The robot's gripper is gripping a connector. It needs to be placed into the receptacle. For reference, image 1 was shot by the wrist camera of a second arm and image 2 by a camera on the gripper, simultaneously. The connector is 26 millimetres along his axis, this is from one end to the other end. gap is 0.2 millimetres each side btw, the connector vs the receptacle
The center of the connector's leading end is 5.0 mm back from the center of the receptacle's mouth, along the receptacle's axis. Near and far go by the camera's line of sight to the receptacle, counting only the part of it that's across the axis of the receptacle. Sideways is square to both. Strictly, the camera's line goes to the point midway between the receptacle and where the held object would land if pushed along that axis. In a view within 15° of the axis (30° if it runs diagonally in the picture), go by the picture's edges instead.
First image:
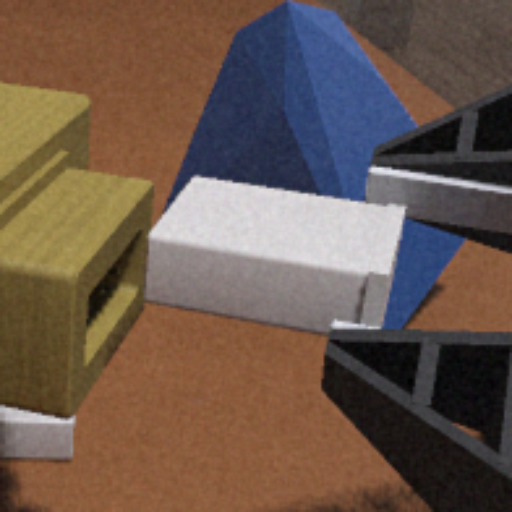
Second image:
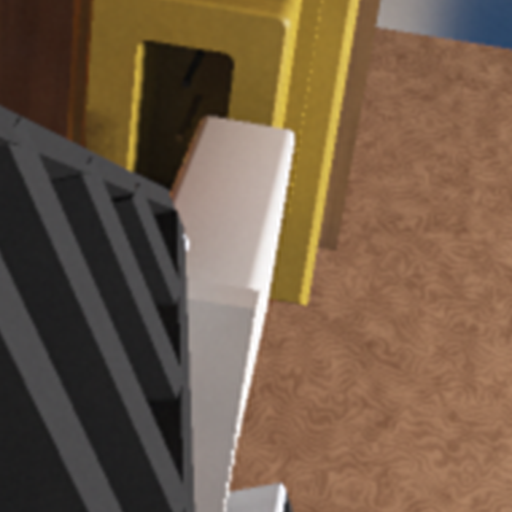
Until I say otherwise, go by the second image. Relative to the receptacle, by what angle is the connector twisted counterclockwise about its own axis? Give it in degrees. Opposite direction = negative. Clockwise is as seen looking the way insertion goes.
-0.8
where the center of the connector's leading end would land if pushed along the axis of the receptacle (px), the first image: (127,228)
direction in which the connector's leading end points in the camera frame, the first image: [-0.95, -0.18, 0.24]
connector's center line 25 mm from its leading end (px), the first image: (386,273)
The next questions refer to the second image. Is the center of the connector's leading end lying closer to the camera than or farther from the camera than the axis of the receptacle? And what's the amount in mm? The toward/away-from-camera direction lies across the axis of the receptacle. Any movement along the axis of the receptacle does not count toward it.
farther, 2.2 mm
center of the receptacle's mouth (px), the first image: (115,293)
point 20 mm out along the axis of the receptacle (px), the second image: (119,276)
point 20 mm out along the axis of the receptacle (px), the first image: (284,325)
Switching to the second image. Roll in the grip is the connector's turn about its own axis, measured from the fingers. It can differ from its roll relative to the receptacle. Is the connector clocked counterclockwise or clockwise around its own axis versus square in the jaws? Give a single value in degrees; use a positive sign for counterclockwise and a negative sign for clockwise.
-24.4
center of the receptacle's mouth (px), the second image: (176,146)
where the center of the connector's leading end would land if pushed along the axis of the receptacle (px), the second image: (243,189)
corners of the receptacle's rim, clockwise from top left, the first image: (143,225), (138,291), (84,369), (87,296)
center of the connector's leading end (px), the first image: (169,236)
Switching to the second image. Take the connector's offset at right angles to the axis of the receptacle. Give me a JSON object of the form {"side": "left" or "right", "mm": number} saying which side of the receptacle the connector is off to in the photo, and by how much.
{"side": "right", "mm": 7.4}
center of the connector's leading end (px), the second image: (234,218)
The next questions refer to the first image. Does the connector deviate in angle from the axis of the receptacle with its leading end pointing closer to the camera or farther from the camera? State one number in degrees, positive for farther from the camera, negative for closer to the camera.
0.0
